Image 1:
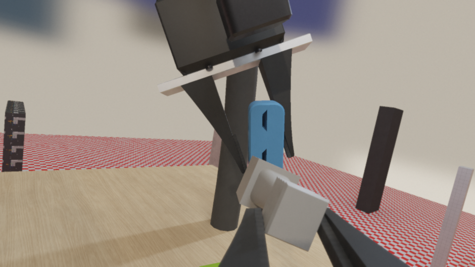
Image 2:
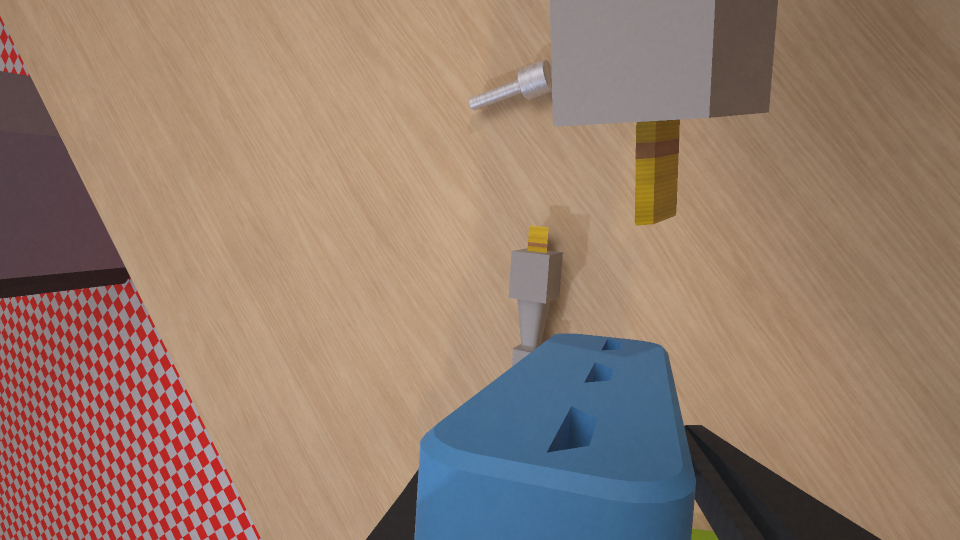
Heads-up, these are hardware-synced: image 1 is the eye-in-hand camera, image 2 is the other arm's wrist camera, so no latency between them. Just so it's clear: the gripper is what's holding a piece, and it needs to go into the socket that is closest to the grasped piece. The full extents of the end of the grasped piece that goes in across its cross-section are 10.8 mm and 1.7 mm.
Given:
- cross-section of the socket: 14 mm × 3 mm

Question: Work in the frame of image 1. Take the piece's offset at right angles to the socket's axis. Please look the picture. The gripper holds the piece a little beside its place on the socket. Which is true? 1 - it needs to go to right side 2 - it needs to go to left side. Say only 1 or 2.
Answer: 1

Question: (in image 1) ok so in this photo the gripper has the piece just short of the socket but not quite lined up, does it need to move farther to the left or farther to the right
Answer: farther to the right

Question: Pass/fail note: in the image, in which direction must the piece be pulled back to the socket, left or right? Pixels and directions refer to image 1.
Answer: Right

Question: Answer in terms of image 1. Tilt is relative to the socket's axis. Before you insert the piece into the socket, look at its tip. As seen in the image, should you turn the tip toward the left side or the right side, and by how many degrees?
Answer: The right side, 7 degrees

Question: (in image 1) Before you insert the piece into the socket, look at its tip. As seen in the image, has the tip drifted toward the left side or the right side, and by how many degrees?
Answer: The left side, 7 degrees

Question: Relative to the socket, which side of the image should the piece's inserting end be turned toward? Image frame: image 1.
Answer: Right

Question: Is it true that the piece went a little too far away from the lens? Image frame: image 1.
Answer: Yes

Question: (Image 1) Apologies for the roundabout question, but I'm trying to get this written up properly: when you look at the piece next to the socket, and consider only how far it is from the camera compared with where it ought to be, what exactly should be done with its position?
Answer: Move it closer to the camera

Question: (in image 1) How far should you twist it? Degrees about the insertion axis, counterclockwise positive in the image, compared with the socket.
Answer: +25

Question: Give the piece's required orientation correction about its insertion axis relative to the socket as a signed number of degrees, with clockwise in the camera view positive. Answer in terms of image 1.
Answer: -25°

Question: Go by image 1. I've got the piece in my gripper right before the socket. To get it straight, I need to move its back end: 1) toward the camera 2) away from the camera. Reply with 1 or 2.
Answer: 2
